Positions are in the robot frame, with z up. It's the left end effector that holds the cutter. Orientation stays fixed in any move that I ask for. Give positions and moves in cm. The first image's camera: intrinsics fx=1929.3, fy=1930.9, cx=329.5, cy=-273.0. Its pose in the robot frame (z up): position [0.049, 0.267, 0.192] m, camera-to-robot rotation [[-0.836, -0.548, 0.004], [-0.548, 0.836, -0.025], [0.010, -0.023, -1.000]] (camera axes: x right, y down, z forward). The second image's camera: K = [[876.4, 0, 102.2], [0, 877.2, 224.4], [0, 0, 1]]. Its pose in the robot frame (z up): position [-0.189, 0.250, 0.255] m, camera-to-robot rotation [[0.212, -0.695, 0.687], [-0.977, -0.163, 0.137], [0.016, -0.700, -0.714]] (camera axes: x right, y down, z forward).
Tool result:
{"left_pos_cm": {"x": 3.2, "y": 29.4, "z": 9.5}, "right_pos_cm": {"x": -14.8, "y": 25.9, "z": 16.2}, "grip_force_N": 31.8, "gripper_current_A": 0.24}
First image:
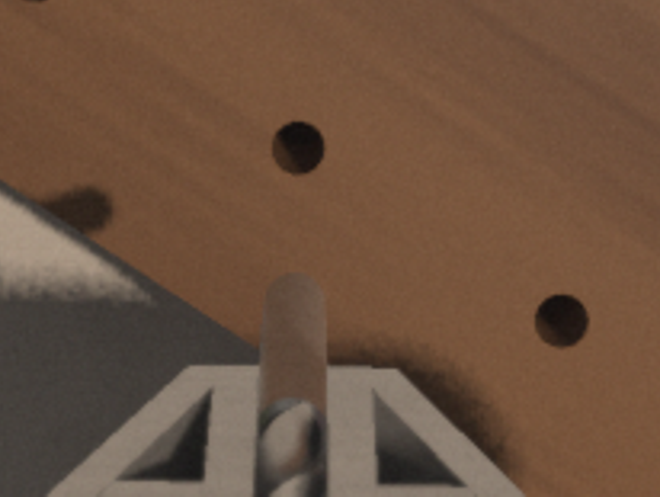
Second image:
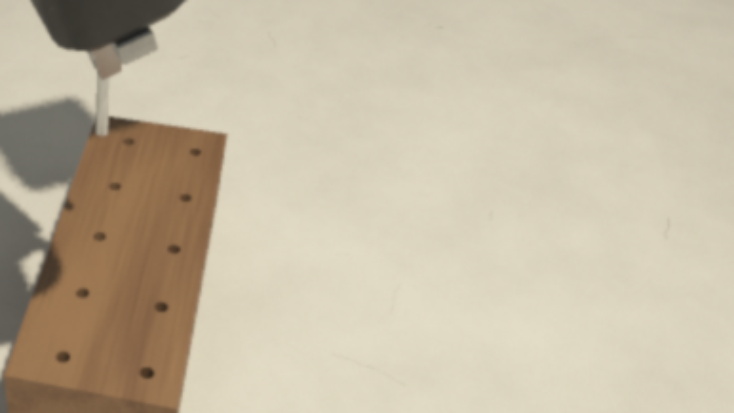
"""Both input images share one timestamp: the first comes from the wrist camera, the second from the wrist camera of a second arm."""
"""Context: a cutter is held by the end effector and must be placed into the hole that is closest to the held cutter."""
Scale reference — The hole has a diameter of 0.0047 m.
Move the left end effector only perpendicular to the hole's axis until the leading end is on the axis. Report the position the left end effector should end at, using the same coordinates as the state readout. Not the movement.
{"x": 3.2, "y": 29.4, "z": 9.5}
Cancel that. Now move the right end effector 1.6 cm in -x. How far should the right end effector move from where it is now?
{"x": -1.6, "y": 0.0, "z": 0.0}
